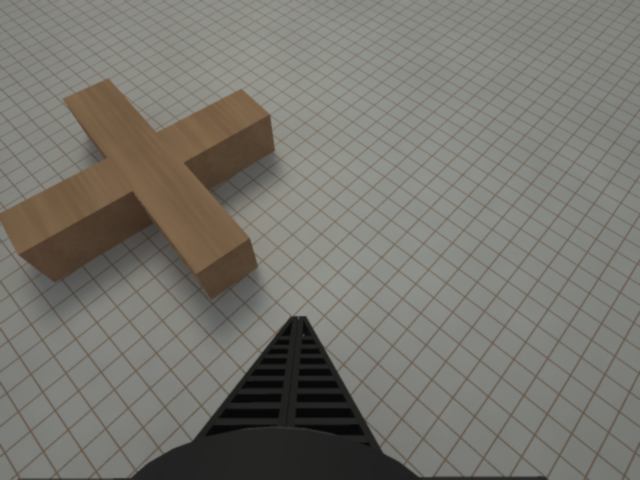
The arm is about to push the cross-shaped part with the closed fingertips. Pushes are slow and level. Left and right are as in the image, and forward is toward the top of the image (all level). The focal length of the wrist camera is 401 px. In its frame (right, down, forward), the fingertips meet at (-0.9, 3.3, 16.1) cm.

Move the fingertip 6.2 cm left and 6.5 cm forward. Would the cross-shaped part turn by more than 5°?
No

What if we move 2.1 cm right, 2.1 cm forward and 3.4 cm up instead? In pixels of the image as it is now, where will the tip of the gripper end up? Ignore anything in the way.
(354, 232)

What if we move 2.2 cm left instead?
(243, 322)
